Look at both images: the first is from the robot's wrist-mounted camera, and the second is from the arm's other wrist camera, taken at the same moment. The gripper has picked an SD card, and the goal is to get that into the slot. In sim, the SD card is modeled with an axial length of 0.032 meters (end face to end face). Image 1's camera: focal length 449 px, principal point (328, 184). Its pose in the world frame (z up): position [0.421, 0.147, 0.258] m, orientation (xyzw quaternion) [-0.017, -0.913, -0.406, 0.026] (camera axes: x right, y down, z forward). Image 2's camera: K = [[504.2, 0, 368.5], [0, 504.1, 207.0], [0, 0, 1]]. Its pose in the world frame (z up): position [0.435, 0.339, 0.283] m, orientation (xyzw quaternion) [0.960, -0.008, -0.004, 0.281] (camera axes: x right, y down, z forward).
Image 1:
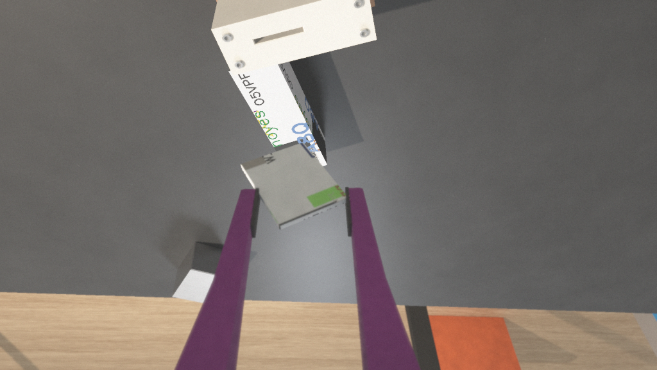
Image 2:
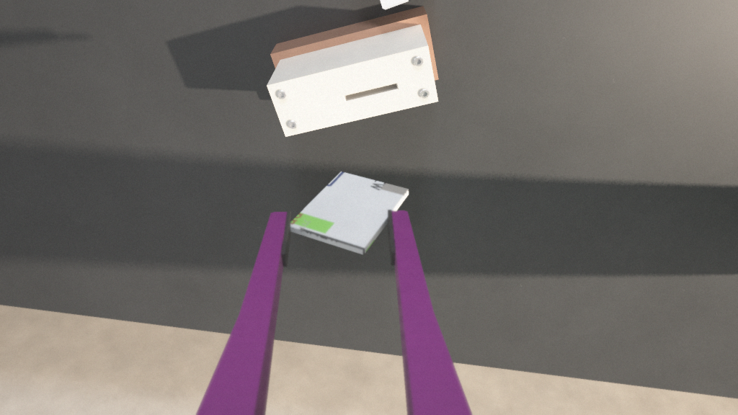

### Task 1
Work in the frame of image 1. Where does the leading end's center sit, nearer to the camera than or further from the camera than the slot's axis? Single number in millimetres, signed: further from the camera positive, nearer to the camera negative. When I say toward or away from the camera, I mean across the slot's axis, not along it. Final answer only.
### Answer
-0.4

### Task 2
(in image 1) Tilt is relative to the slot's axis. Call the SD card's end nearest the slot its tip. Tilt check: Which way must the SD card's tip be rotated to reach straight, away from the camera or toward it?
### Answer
The tip must be rotated 6.3° toward the camera.

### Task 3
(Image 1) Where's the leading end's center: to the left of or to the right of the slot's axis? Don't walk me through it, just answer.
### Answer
Left

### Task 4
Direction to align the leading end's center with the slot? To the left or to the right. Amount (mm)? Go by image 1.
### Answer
1.2 mm right

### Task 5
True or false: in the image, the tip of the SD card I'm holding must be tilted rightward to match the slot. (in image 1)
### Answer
True

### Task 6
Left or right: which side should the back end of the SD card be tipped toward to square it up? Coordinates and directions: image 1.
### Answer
Left

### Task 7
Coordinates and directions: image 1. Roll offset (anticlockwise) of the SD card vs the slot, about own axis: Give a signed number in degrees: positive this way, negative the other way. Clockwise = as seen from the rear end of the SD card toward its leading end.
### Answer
-14.5

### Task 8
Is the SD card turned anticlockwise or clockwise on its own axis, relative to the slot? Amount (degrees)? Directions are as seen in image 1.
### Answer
14.5 deg clockwise

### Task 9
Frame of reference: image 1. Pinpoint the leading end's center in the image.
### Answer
(272, 154)

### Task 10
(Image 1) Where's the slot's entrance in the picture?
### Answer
(278, 35)

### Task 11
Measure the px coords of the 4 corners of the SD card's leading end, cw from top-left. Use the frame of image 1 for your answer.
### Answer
(240, 163), (302, 141), (303, 146), (241, 168)

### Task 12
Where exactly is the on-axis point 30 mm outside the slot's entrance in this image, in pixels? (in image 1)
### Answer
(277, 72)

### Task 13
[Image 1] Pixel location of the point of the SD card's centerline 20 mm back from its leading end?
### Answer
(297, 189)

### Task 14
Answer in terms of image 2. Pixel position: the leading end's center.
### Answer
(374, 182)

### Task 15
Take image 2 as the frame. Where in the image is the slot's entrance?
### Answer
(370, 92)

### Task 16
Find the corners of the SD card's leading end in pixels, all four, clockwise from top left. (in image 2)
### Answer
(341, 171), (408, 188), (408, 194), (341, 176)

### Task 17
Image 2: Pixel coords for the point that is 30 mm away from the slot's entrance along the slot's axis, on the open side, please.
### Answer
(370, 118)

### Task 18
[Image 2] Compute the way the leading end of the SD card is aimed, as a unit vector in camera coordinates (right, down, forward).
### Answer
[0.44, -0.53, 0.73]

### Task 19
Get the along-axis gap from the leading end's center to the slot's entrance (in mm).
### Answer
81.8

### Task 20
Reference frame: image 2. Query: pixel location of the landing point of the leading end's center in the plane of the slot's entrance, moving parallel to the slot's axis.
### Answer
(373, 93)

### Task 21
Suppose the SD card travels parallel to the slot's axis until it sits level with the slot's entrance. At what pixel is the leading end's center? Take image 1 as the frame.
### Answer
(276, 35)
